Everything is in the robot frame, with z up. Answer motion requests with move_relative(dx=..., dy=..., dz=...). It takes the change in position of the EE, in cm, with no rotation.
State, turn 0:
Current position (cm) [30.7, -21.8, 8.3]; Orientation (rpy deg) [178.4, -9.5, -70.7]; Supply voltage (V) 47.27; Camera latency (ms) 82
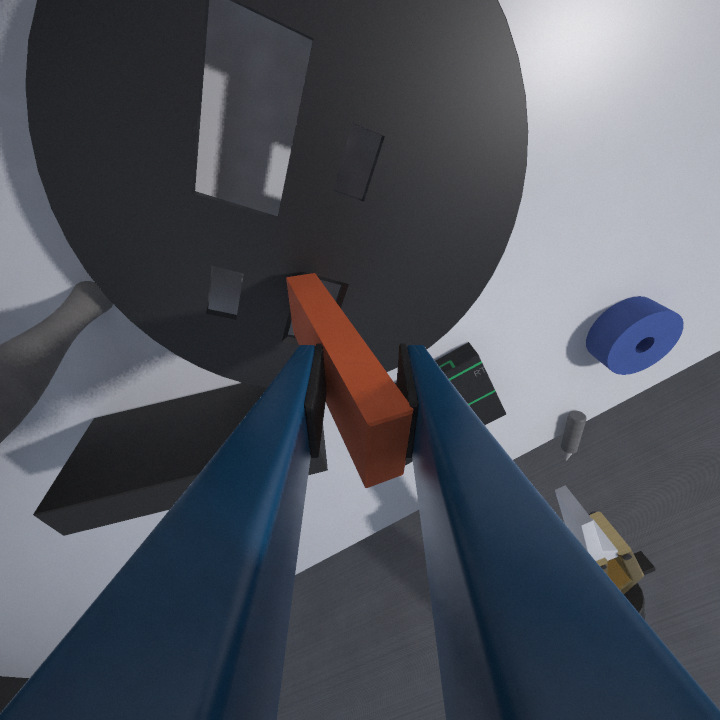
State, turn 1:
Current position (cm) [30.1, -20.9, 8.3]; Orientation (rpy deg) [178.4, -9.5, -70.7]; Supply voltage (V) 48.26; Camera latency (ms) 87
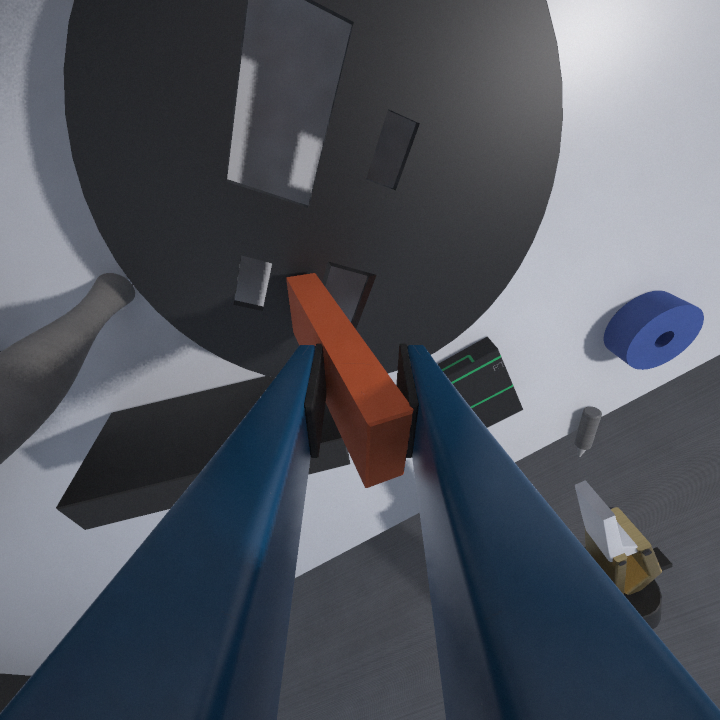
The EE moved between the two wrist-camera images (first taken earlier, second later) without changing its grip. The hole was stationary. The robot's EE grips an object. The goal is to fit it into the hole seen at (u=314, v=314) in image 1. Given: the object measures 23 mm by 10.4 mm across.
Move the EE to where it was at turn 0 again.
move_relative(dx=0.6, dy=-0.9, dz=0.0)
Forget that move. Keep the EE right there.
move_relative(dx=0.0, dy=0.0, dz=0.0)
